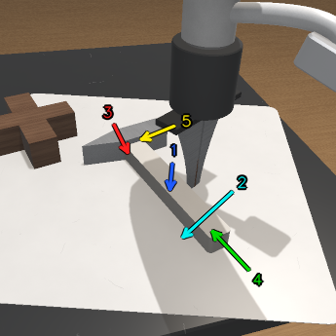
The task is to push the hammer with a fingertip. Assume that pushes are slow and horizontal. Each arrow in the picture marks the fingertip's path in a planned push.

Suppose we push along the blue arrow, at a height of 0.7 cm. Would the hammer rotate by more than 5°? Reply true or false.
true
